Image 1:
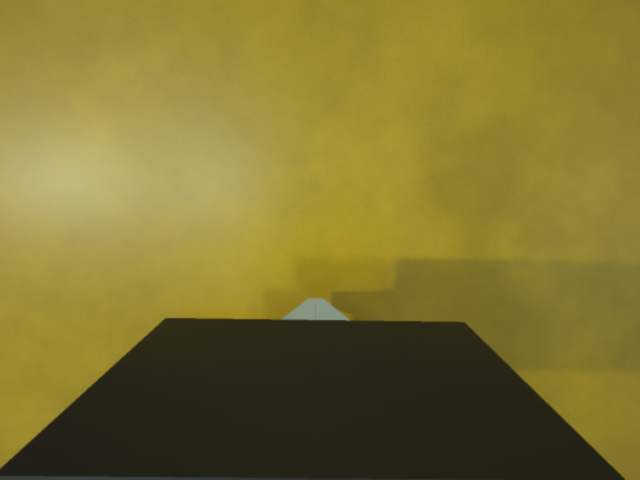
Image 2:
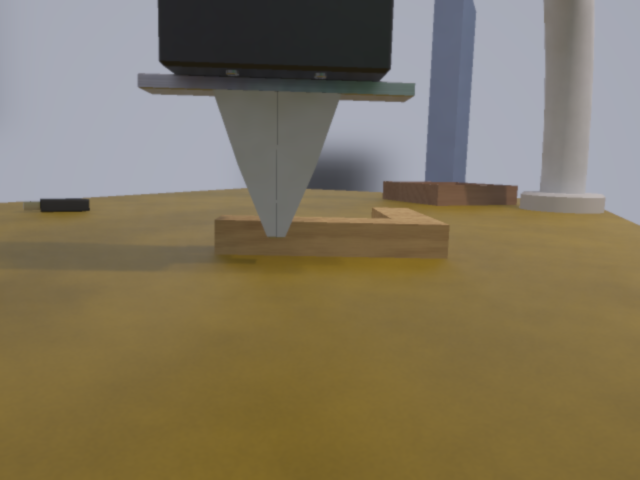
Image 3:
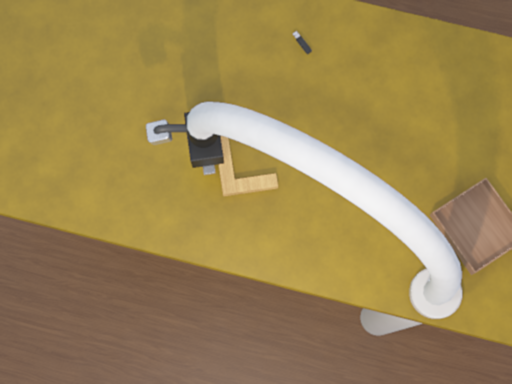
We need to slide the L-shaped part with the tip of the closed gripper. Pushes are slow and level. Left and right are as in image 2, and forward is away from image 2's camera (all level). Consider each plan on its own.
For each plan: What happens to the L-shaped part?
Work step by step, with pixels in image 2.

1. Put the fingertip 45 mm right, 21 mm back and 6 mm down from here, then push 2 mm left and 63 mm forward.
Center of mass: (361, 231)
Path: (382, 260) to (364, 239)
The line of the push goes through the center of mass.
That leaves almost no lever to turn it.
Answer: It slides along with almost no turn.

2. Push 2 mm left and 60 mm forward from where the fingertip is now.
Center of mass: (361, 231)
Path: (276, 237) to (281, 222)
Looking along the push, its line passes 44 mm left of the center of mass.
Pushing on the left turns it clockwise.
Answer: It slides, and turns clockwise by about 30° (seen from above).

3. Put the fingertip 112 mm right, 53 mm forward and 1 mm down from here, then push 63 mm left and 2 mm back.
Center of mass: (361, 231)
Path: (488, 230) to (372, 228)
Looking along the push, its line passes 2 mm left of the center of mass.
That leaves almost no lever to turn it.
Answer: It slides along with almost no turn.

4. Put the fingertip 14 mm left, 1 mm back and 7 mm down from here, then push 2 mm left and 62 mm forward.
Center of mass: (361, 231)
Path: (245, 251) to (257, 233)
Looking along the push, its line passes 58 mm left of the center of mass.
Pushing on the left turns it clockwise.
Answer: It slides, and turns clockwise by about 30° (seen from above).

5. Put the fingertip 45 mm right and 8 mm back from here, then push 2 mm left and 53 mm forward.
Center of mass: (361, 231)
Path: (378, 242) to (364, 228)
The line of the push goes through the center of mass.
That leaves almost no lever to turn it.
Answer: It slides along with almost no turn.

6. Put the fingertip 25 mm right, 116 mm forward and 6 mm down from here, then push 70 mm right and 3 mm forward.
Center of mass: (361, 231)
Path: (327, 223) to (431, 225)
Looking along the push, its line passes 64 mm left of the center of mass.
Pushing on the left turns it clockwise.
Answer: It slides, and turns clockwise by about 30° (seen from above).

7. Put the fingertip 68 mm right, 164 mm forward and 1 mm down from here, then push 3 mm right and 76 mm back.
Center of mass: (361, 231)
Path: (383, 211) to (403, 222)
Looking along the push, its line passes 29 mm left of the center of mass.
Pushing on the left turns it clockwise.
Answer: It slides, and turns clockwise by about 10° (seen from above).

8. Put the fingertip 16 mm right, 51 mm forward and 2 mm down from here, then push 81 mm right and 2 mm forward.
Center of mass: (361, 231)
Path: (314, 227) to (461, 231)
The line of the push goes through the center of mass.
That leaves almost no lever to turn it.
Answer: It slides along with almost no turn.
